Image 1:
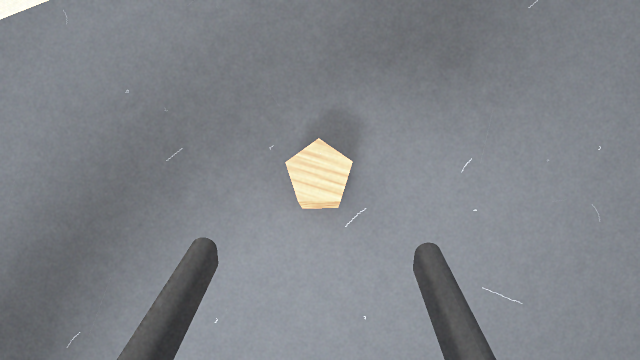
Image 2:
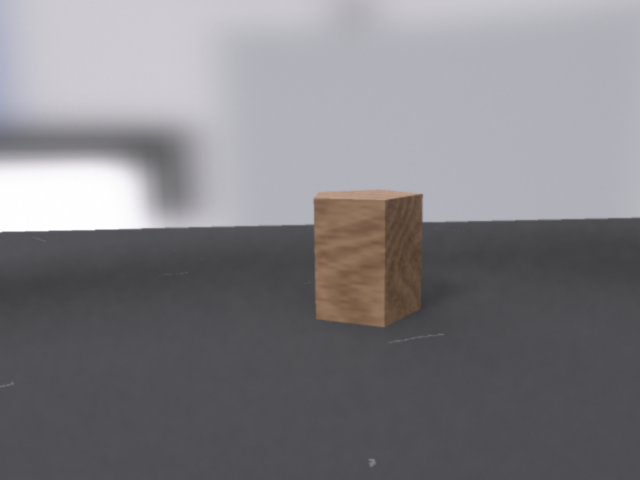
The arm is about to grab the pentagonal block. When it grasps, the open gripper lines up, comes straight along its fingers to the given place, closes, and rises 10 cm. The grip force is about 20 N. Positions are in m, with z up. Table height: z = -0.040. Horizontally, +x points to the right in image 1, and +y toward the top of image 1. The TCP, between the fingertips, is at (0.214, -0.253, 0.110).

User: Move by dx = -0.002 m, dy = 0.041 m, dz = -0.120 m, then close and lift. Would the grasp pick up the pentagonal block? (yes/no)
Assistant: yes

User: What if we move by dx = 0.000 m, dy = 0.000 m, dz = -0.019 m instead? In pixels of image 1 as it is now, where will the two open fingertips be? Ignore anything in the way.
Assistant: (231, 253) and (401, 257)
